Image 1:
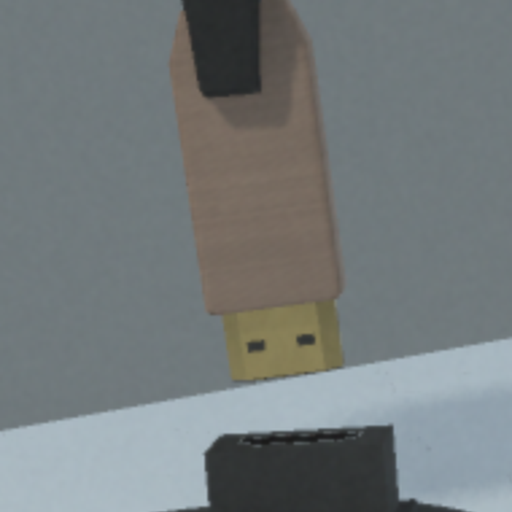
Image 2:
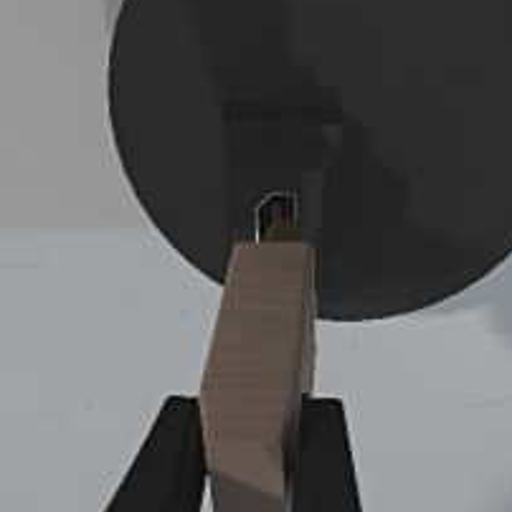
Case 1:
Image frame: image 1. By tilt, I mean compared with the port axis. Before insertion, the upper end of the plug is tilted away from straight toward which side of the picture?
Left

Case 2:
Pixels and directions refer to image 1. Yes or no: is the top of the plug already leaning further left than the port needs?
yes

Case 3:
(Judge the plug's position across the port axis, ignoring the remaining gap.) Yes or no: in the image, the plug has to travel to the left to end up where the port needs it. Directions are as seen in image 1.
No

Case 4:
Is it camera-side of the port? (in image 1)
No.

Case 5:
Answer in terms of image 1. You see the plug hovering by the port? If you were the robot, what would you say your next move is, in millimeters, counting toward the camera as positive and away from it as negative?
+2 mm
